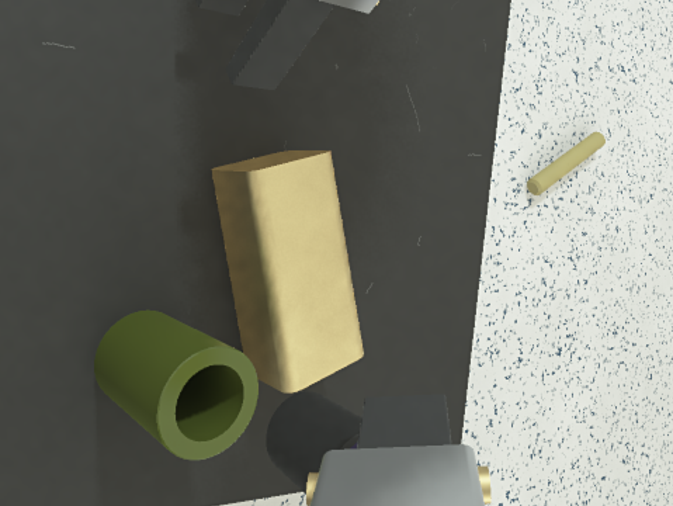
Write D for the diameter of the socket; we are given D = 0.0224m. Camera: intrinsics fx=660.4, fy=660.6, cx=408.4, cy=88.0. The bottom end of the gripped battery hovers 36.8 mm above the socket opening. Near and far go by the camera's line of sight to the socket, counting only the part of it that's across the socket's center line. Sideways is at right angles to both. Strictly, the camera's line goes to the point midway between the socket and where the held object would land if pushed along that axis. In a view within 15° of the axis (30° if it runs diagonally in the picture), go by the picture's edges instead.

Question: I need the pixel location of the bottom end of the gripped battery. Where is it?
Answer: [302, 431]
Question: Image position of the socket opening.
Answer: [210, 402]
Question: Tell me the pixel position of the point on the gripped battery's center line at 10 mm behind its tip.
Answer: [316, 442]
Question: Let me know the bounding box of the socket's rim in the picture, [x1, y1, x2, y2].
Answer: [175, 364, 243, 441]
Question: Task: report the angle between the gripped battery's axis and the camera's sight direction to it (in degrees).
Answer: 28°
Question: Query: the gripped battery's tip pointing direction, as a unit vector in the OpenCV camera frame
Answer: [-0.52, 0.16, 0.84]
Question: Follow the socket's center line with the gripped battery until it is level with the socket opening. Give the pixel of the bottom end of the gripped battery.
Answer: [240, 394]
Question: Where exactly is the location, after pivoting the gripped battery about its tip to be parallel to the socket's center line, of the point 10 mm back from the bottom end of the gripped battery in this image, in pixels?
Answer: [322, 443]
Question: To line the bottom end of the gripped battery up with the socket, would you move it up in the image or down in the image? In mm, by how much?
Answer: down, 6 mm
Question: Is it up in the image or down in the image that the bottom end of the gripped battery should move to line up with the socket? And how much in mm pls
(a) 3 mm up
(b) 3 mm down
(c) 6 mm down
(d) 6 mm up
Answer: c
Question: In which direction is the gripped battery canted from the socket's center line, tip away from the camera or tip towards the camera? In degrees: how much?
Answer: away, 10°
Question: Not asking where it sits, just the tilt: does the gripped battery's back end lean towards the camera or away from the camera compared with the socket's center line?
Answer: towards
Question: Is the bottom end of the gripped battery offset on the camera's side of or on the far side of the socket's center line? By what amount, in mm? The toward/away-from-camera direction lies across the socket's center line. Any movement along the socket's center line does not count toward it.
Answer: far side, 8 mm
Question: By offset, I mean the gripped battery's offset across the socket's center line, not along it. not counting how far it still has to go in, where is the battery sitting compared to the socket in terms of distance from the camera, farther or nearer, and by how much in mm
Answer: farther, 8 mm
